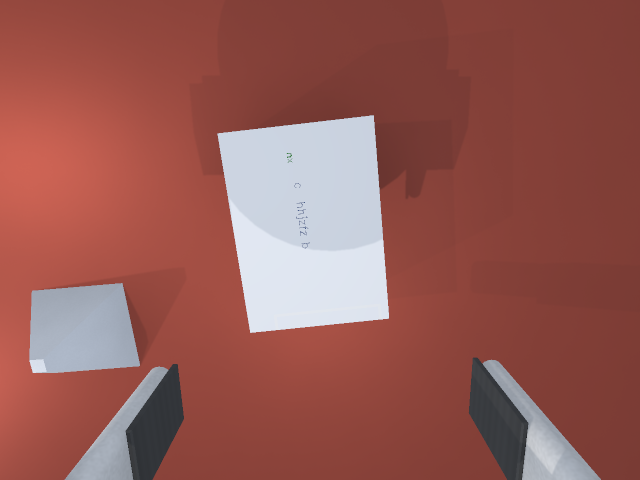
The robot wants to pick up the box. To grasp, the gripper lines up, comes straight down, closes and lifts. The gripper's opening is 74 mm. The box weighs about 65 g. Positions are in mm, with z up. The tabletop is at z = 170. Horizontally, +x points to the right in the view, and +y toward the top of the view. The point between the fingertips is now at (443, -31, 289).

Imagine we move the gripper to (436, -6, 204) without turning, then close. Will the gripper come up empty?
No.

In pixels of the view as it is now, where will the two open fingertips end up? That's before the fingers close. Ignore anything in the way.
(229, 230) and (388, 226)
